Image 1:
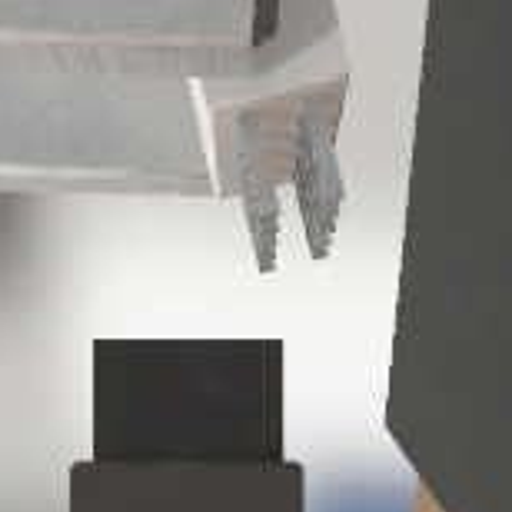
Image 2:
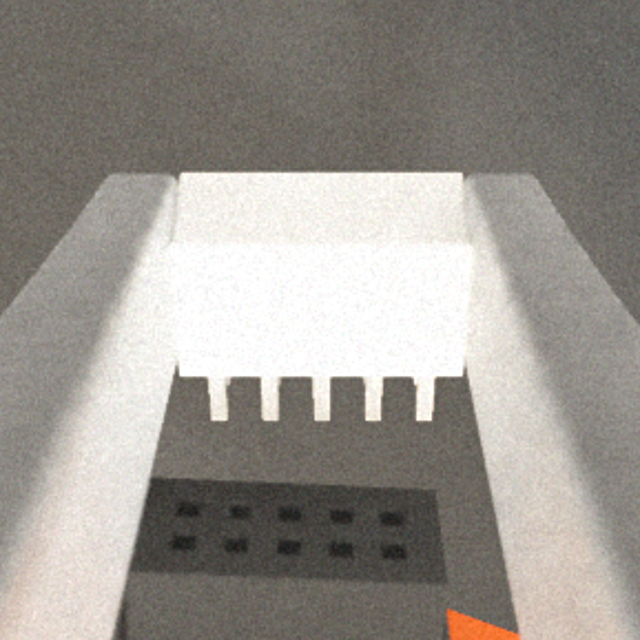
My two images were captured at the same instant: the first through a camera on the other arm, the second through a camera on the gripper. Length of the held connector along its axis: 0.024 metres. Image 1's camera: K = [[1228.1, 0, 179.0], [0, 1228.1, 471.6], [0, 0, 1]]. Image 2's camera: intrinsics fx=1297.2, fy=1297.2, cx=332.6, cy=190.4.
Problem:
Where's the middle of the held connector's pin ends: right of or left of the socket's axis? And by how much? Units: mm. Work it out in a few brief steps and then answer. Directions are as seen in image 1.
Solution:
Leading end at (297, 239), socket at (195, 354)
Gap along the axis ≈ 9.7 mm
Pushed straight in, it lands at (297, 352)
Its miss has a component of 101.2 px right
Scale that way ≈ 11.48 px/mm
Offset = 101.2 / 11.48 = 8.8 mm
Answer: right, 8.8 mm

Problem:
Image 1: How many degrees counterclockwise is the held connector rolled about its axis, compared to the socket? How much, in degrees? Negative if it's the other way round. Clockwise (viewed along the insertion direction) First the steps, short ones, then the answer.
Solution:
Across its leading end, its midline runs from (260, 248) to (335, 230)
Matched to the socket, that would run from (260, 248) to (335, 230)
So it's rolled about 0°
Answer: 0

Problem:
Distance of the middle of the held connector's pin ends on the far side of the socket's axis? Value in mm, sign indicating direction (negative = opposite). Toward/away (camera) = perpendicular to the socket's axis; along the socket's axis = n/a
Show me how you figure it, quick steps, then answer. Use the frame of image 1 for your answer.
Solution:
Image 1: leading end at (297, 239), socket at (195, 354)
Image 2: leading end at (322, 396), socket at (289, 528)
Let g be the gap along the axis, d the offset away from image 1's camera, and s the offset to the right in image 1
s ≈ 8.8 mm
In image 1 it looks 9.9 mm out along the axis: 1.0 g - 0.08 d = 9.9
In image 2 it looks 2.5 mm across the axis (right is positive): -1.0 d - 0.01 s = 2.5
Solving: g = 9.7 mm, d = -2.6 mm
Answer: -2.6

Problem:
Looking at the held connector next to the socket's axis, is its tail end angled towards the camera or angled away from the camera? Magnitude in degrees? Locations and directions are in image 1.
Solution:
away, 3°

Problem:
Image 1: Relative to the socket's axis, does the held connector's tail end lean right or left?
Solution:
left
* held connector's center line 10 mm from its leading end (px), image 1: (271, 127)
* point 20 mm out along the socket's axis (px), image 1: (197, 127)
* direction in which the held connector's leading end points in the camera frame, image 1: [0.22, 0.97, -0.06]
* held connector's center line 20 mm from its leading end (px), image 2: (320, 243)
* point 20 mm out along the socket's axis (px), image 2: (299, 351)
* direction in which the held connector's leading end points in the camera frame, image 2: [0.00, 0.80, 0.60]
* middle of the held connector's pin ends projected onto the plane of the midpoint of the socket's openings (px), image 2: (317, 475)

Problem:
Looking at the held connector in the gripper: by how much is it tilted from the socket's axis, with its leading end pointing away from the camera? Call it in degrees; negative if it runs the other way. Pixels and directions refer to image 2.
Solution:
13

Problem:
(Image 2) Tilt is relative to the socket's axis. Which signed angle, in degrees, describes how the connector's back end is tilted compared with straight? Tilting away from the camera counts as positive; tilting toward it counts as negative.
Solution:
-13°

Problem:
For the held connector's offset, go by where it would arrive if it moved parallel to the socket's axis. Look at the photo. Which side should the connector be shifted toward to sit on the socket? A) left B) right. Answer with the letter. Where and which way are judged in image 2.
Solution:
A

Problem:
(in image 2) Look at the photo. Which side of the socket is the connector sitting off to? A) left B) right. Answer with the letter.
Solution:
B

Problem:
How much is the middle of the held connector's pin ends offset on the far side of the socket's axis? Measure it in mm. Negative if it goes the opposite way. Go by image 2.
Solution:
8.9

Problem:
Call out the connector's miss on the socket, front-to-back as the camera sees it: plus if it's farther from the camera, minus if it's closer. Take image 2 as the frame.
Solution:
+8.9 mm
